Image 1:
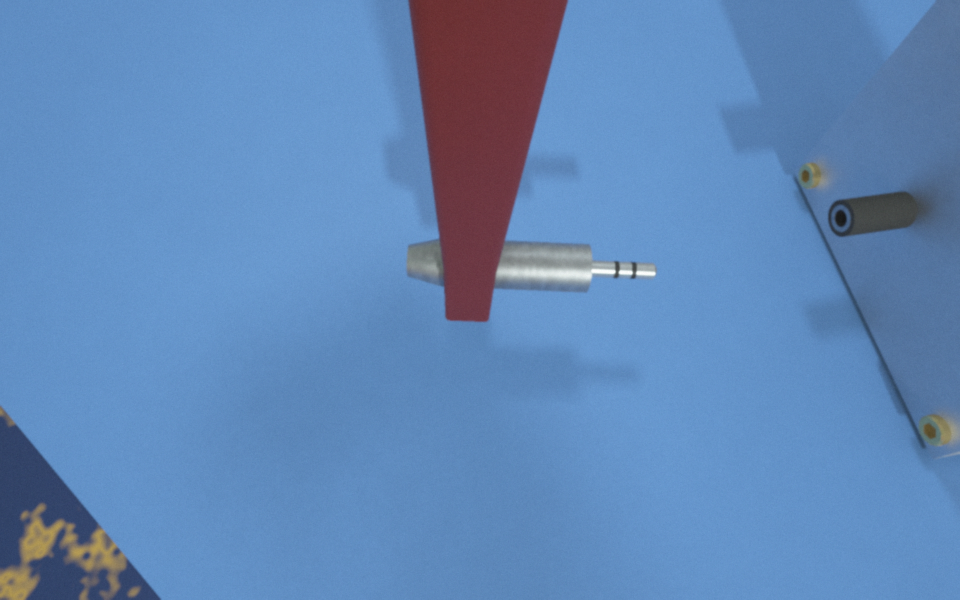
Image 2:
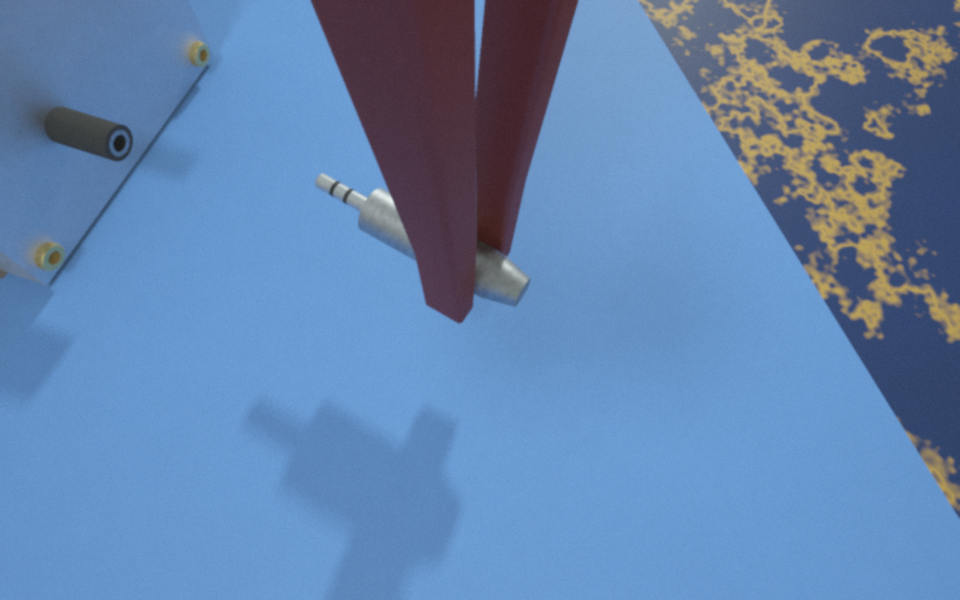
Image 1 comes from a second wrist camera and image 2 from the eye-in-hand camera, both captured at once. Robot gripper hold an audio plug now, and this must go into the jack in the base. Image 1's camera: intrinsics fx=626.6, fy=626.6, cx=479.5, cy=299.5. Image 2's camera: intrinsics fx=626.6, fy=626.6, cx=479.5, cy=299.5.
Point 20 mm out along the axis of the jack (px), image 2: (200, 168)
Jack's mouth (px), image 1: (840, 218)
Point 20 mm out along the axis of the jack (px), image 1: (756, 230)

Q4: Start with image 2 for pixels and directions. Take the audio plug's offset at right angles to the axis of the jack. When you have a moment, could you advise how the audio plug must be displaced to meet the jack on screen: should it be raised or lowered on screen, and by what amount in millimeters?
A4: Lowered, 5 mm

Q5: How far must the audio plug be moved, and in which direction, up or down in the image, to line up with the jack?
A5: 5 mm down
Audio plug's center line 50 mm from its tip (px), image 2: (519, 291)
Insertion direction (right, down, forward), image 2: [-0.95, -0.30, 0.12]
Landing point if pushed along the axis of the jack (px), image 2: (135, 123)
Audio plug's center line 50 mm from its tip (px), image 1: (411, 260)

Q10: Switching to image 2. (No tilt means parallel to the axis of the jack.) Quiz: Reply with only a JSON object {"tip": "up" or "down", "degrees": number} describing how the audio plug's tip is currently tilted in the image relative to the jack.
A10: {"tip": "up", "degrees": 11}

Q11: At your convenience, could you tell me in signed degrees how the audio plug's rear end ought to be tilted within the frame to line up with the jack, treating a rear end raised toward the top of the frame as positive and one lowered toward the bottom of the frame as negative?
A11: +11°

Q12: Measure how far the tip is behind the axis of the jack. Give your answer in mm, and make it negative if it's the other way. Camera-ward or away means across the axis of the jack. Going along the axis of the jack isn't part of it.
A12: 3
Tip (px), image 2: (318, 179)
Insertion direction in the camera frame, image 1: [0.98, -0.14, 0.13]
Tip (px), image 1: (655, 271)

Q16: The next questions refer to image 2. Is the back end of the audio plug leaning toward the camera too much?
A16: Yes

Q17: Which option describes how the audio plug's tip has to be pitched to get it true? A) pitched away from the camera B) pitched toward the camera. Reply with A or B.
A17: B
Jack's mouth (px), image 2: (119, 143)
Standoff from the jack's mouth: 45 mm
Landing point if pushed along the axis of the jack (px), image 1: (852, 242)
